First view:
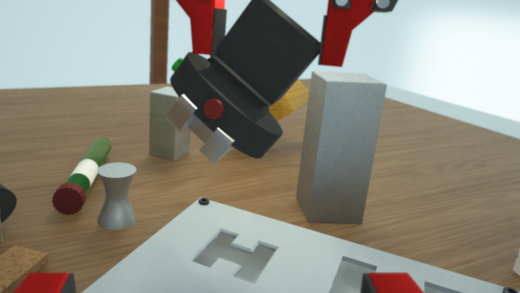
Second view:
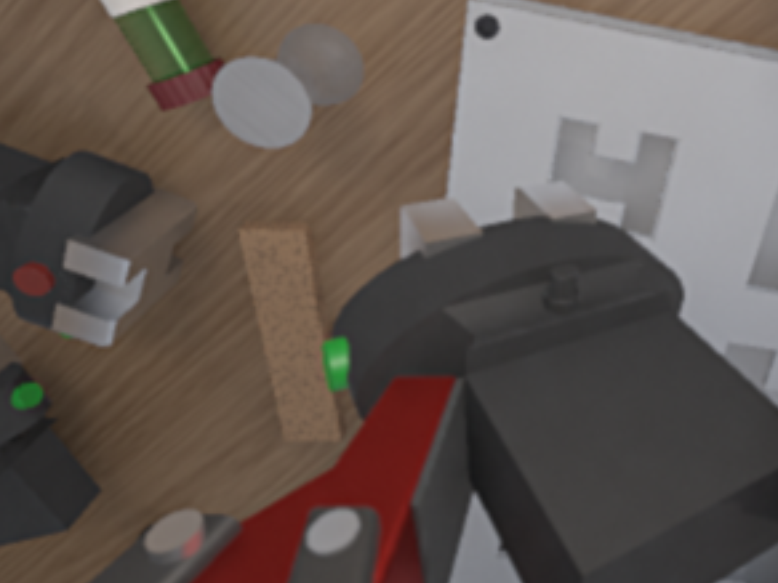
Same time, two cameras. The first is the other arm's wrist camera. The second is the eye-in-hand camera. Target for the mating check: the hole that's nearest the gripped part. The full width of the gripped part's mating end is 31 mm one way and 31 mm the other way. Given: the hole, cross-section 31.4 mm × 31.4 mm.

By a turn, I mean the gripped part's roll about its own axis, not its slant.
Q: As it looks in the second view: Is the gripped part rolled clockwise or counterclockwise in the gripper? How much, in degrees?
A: clockwise, 8°
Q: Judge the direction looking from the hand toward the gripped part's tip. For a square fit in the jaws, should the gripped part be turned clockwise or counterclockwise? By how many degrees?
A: counterclockwise, 8°
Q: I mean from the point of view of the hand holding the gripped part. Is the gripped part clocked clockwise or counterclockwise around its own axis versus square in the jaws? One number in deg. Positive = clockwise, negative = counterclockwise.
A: 8
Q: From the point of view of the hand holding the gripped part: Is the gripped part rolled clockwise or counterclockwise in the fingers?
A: clockwise
